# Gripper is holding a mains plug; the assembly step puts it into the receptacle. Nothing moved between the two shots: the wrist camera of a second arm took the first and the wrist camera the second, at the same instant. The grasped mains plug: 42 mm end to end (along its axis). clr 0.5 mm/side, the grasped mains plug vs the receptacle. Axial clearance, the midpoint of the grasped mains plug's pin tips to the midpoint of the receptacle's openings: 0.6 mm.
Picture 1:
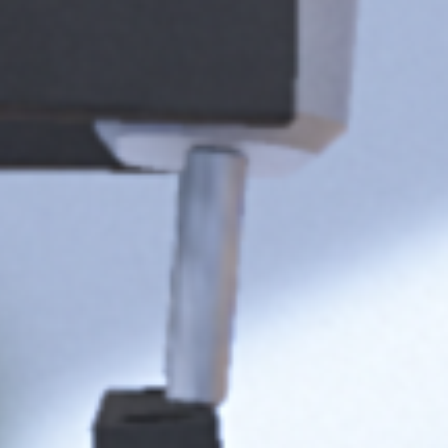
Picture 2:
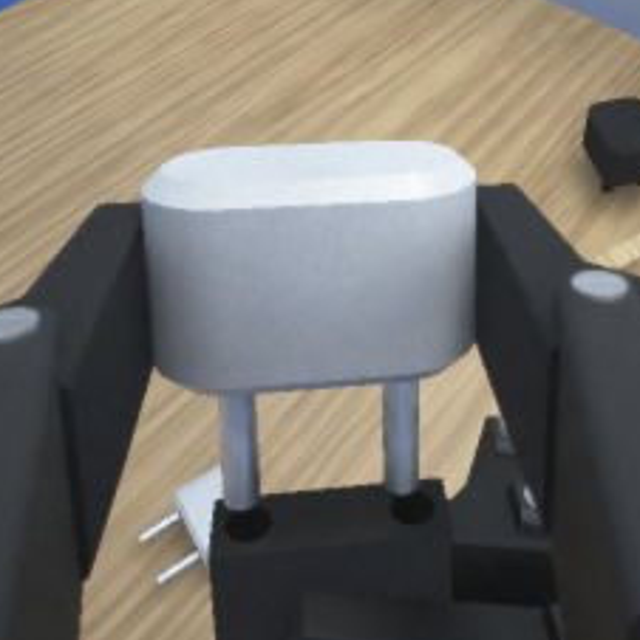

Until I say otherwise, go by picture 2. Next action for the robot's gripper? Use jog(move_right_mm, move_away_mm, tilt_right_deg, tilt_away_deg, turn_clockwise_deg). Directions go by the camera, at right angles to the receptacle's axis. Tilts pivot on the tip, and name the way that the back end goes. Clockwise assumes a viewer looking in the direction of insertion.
jog(0.9, -2.8, 0, -7, 0)
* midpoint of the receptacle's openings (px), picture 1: [155, 402]
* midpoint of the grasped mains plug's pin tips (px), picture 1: [191, 391]
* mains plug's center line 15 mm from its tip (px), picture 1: [207, 197]
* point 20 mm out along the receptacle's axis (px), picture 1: [143, 138]
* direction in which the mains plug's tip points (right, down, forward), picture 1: [-0.08, 1.00, 0.02]
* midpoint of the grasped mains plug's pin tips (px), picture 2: [322, 493]
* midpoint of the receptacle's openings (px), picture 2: [331, 515]
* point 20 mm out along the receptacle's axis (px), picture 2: [327, 371]
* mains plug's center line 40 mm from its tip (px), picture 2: [312, 174]
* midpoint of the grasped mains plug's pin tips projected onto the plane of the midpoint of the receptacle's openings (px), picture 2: [323, 497]
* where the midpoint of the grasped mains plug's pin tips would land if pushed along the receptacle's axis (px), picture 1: [192, 399]
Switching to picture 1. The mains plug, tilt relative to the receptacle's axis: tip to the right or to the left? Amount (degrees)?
left, 7.2 degrees
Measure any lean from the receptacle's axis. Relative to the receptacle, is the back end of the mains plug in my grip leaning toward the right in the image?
Yes
